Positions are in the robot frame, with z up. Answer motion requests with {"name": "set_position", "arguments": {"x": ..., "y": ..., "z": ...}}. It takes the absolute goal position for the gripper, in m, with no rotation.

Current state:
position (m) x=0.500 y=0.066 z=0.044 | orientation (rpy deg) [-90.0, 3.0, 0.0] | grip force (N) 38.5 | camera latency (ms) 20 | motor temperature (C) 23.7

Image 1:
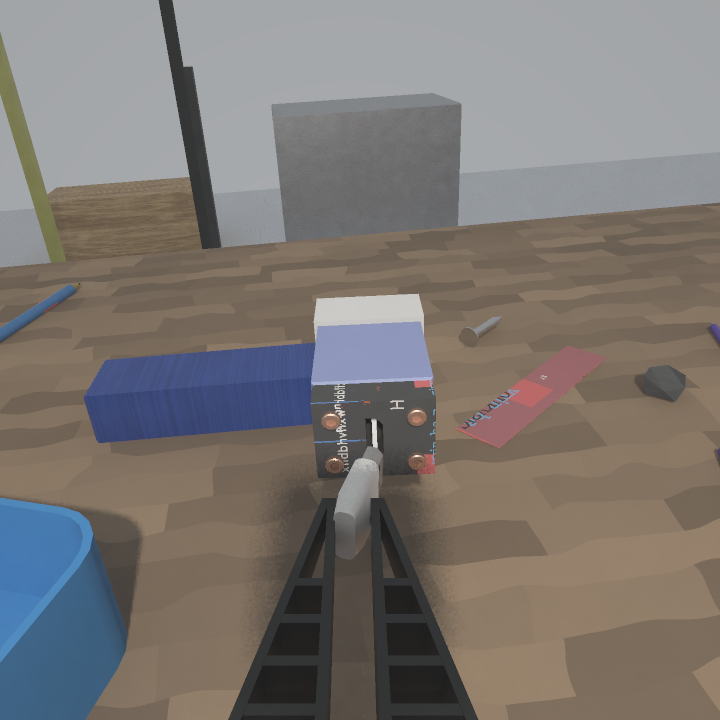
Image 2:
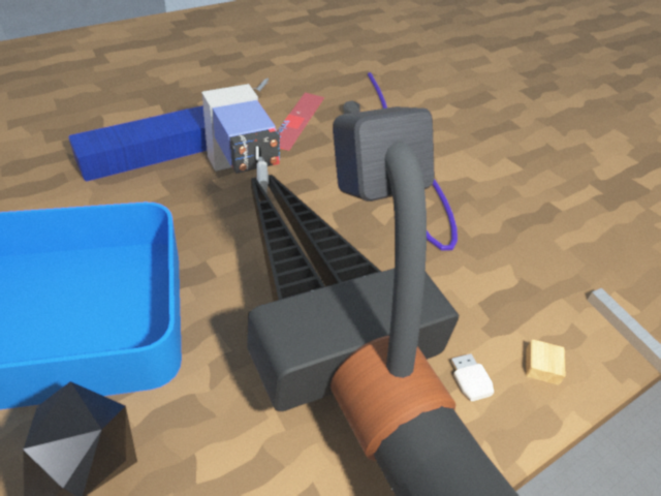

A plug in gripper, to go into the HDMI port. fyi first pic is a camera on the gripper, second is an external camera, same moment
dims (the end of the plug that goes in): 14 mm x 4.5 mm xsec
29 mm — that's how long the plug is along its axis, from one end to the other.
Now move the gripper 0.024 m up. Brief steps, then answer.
Now at x=0.500 y=0.066 z=0.044
Move by x=0.000 y=0.000 z=0.024
x: 0.500 + 0.000 = 0.500
y: 0.066 + 0.000 = 0.066
z: 0.044 + 0.024 = 0.068
Final answer: {"name": "set_position", "arguments": {"x": 0.500, "y": 0.066, "z": 0.068}}
